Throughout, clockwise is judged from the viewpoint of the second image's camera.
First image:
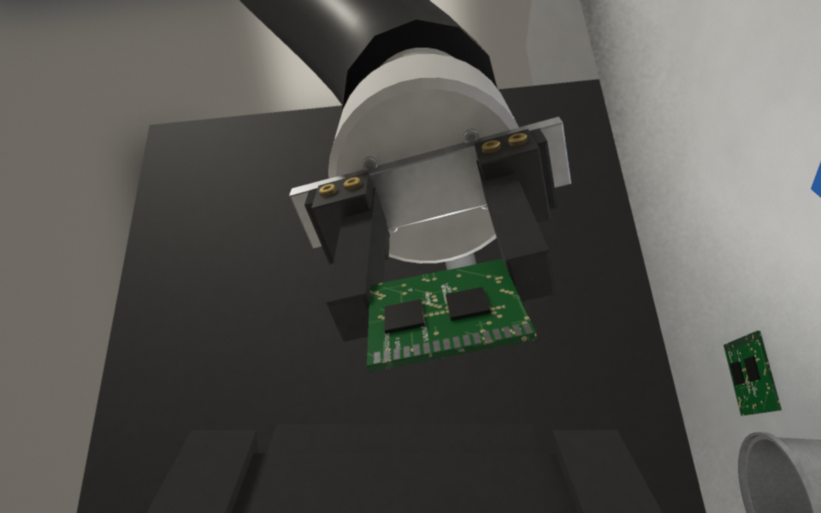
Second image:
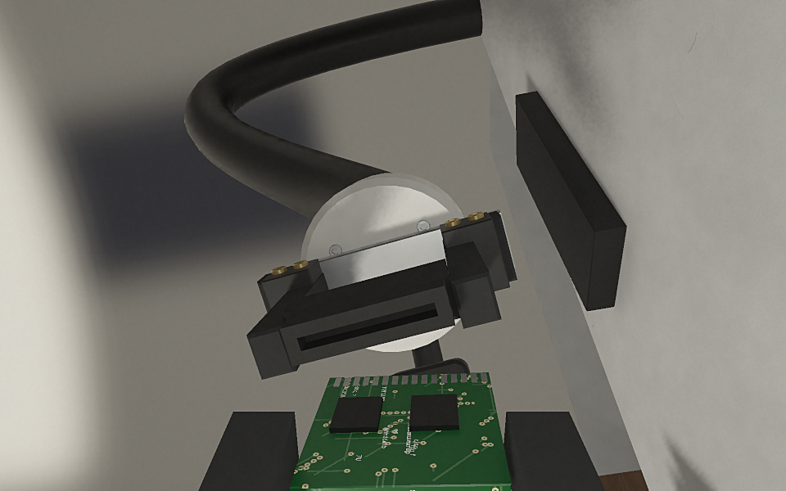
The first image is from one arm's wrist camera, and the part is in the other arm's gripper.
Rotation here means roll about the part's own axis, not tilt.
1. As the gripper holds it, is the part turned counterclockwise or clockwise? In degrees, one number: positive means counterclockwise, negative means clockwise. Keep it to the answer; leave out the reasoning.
4
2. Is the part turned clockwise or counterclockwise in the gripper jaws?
counterclockwise
